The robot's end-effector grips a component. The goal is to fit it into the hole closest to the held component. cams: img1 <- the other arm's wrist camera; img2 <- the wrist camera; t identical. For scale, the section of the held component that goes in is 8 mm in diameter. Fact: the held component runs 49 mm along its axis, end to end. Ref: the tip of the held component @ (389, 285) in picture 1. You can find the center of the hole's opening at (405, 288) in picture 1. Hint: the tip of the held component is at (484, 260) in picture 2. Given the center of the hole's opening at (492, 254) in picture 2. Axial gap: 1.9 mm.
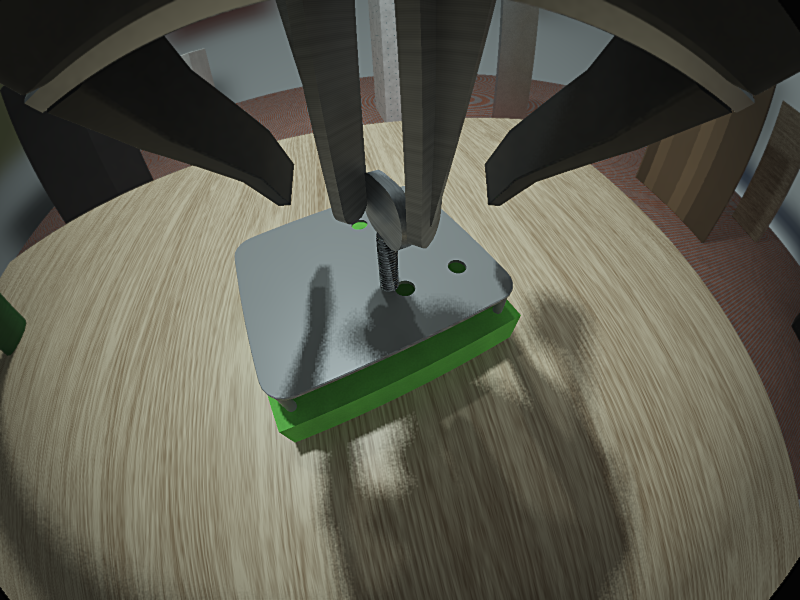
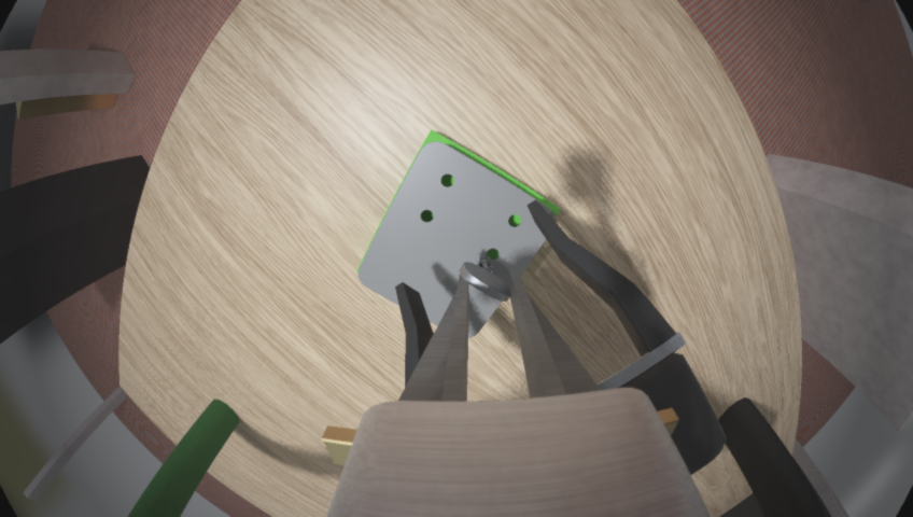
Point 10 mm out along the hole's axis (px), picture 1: (404, 272)
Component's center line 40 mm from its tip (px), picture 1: (385, 203)
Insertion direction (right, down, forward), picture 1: [0.05, 0.63, 0.77]
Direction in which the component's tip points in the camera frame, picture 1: [0.04, 0.66, 0.75]
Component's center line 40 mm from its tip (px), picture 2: (486, 282)
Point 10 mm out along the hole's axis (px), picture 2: (493, 259)
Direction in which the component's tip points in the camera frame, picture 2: [0.06, -0.31, 0.95]
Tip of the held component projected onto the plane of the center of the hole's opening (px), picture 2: (484, 259)
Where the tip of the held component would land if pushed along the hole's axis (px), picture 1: (389, 288)
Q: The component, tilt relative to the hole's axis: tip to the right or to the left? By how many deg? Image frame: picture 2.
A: 0°
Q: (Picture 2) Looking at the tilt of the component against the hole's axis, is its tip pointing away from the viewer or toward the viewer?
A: Away
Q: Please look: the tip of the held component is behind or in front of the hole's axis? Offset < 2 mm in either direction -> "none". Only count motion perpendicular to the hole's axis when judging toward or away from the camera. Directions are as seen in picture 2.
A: Behind
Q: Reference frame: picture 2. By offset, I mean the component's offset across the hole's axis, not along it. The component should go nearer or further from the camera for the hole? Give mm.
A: Nearer, 2.5 mm.
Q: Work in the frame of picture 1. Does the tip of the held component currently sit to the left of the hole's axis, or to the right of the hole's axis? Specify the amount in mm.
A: Left, 6.6 mm
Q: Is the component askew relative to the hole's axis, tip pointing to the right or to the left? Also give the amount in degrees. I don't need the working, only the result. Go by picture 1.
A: Left, 1°
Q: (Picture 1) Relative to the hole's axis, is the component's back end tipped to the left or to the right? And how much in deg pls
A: Right, 1°
